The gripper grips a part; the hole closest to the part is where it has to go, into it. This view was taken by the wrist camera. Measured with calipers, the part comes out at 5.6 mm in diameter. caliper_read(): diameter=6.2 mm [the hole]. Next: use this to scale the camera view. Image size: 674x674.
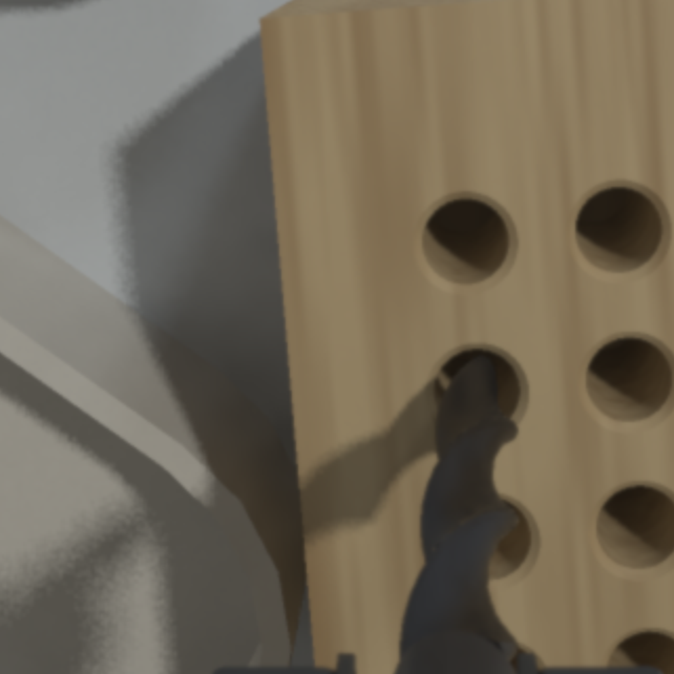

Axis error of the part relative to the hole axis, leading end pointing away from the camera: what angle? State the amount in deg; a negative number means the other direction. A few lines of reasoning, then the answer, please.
Leading end at (479, 393)
30 mm back along its center line: (463, 593)
If it were straight, that would be at (498, 596)
The difference has a component of 5.3 px closer to the camera
At about 19.47 px/mm, that's 5.3 / 19.47 = 0.3 mm
Its back end leans asin(0.3 / 30) = 1° that way, so its leading end points farther from the camera
Final answer: +1
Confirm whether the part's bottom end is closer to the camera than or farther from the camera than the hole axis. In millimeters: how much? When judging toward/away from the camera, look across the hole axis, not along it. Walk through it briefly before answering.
Leading end at (479, 393), hole at (477, 394)
Gap along the axis ≈ 0.2 mm
Pushed straight in, it lands at (479, 392)
Its miss has a component of 1.2 px closer to the camera
Scale that way ≈ 13.78 px/mm
Offset = 1.2 / 13.78 = 0.1 mm
Final answer: 0.1 mm closer
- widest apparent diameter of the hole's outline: 87 px
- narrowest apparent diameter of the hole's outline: 85 px
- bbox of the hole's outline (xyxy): [433, 351, 520, 436]
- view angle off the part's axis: 19°
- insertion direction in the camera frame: [0.00, -0.07, 1.00]
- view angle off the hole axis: 19°
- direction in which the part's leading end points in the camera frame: [0.06, -0.07, 1.00]
